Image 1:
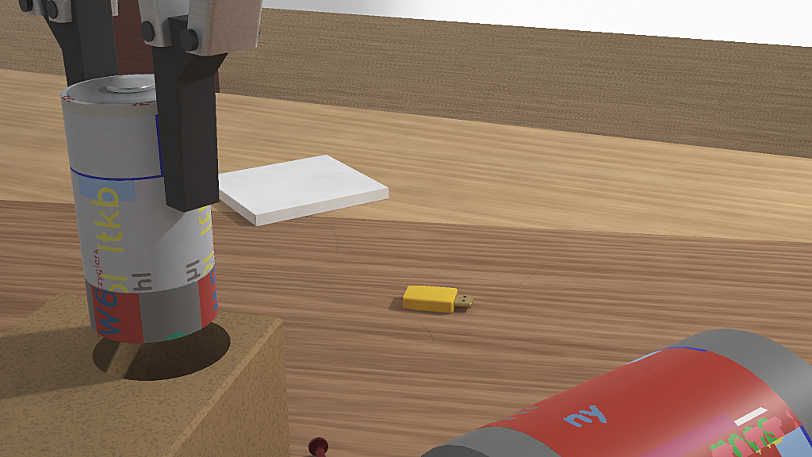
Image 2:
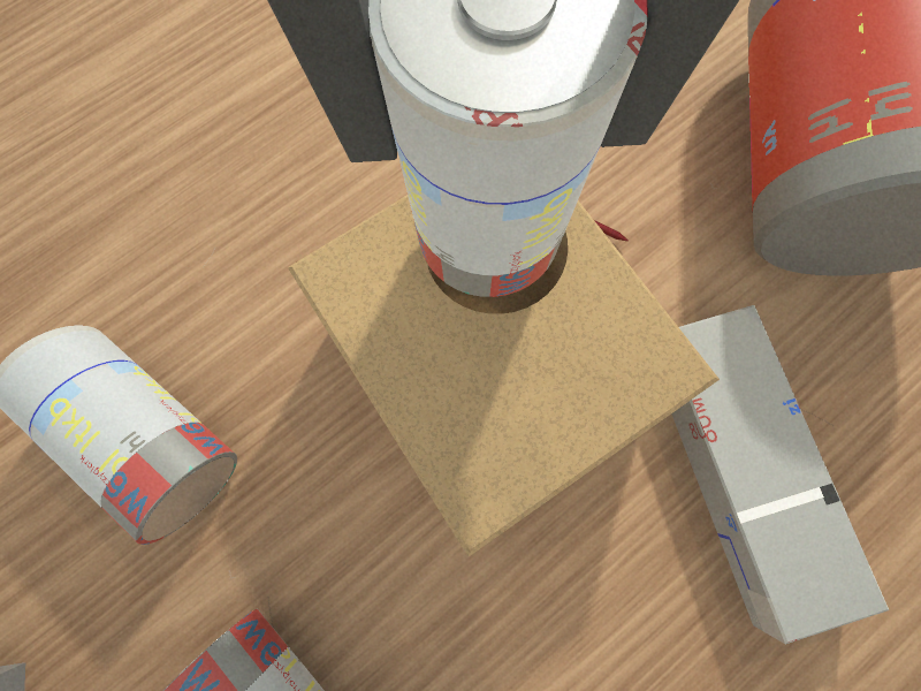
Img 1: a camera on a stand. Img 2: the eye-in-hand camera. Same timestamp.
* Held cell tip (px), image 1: (155, 314)
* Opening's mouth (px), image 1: (162, 346)
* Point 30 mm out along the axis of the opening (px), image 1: (151, 242)
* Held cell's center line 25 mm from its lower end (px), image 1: (146, 226)
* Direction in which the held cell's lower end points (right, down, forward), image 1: [0.00, 0.93, 0.37]
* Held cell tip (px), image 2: (488, 229)
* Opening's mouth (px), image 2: (495, 244)
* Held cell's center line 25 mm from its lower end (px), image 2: (493, 170)
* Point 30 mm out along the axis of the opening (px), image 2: (503, 180)
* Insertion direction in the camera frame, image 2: [0.02, 0.22, 0.98]
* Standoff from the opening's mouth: 9 mm
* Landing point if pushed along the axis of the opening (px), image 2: (487, 245)
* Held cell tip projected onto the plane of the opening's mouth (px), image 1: (158, 344)

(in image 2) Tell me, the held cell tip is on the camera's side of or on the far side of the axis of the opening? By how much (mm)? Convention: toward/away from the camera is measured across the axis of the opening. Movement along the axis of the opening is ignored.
0 mm

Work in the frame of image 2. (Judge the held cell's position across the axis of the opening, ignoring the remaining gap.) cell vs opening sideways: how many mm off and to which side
2 mm, left

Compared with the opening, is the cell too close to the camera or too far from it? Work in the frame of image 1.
Too far

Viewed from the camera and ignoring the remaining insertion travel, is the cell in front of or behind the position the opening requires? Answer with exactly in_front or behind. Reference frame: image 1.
behind
